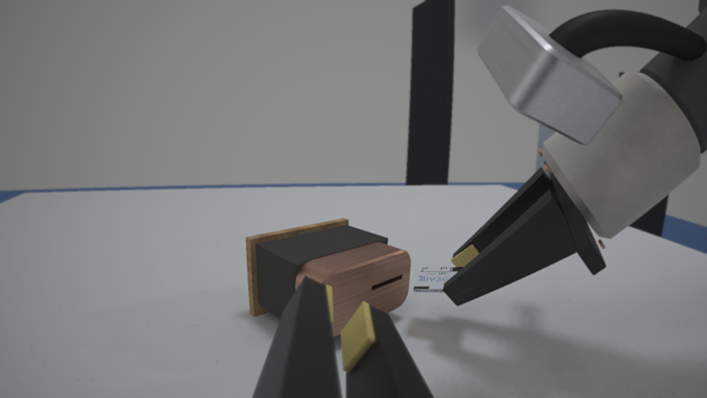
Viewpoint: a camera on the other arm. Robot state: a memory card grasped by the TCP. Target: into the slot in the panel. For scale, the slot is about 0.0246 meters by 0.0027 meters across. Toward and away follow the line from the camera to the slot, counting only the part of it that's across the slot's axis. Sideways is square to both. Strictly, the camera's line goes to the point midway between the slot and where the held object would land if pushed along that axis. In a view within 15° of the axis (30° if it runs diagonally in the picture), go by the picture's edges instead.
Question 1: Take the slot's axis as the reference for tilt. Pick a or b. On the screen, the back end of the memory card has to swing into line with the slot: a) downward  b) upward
a
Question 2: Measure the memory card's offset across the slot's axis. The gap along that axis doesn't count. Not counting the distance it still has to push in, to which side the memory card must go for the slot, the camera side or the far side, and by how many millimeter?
To the camera side, 15.0 mm.
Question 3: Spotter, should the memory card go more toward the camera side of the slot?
Yes
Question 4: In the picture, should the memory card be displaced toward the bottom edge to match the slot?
Yes
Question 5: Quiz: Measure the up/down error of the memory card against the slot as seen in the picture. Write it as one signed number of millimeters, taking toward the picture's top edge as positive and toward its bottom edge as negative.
+7.6 mm
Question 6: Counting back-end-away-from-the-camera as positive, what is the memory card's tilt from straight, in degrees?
17 degrees
